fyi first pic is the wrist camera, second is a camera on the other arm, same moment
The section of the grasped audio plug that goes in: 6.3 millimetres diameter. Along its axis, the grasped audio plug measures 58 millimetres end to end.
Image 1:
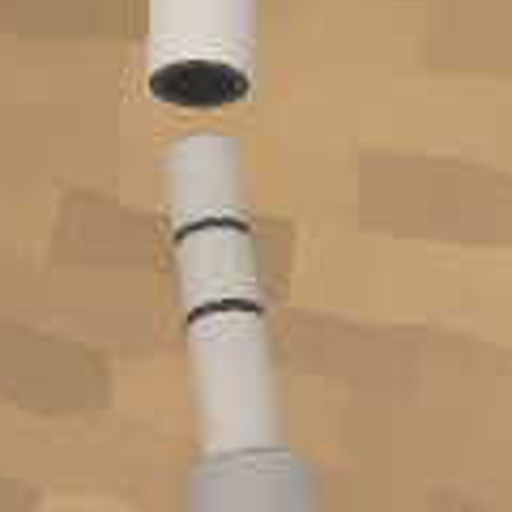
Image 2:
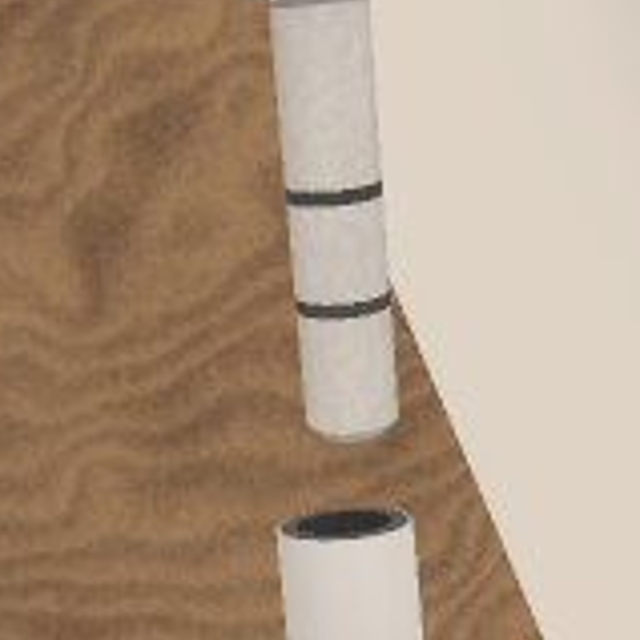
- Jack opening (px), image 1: [199, 84]
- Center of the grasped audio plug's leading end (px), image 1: [197, 144]
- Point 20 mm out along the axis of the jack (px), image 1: [193, 292]
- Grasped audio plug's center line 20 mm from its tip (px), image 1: [229, 354]
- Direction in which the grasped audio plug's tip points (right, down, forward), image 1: [-0.09, -0.86, 0.50]
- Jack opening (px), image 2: [343, 523]
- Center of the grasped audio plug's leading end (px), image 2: [353, 430]
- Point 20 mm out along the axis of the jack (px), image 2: [316, 241]
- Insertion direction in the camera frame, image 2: [0.11, 0.98, 0.13]
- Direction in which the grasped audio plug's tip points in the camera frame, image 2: [0.12, 0.94, 0.31]
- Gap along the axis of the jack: 6.7 mm
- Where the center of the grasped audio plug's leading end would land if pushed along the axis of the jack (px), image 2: [361, 523]
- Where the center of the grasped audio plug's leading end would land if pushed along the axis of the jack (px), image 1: [199, 77]

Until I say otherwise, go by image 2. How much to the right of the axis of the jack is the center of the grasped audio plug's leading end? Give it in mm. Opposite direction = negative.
1.3

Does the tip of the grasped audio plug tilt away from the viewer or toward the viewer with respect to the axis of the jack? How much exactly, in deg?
10° away

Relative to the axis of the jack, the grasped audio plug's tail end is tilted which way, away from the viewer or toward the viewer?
Toward

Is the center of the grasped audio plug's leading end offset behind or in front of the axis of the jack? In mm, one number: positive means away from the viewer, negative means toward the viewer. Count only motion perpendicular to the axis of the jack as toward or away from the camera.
-0.6

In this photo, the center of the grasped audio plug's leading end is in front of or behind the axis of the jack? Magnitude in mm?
0.6 mm in front
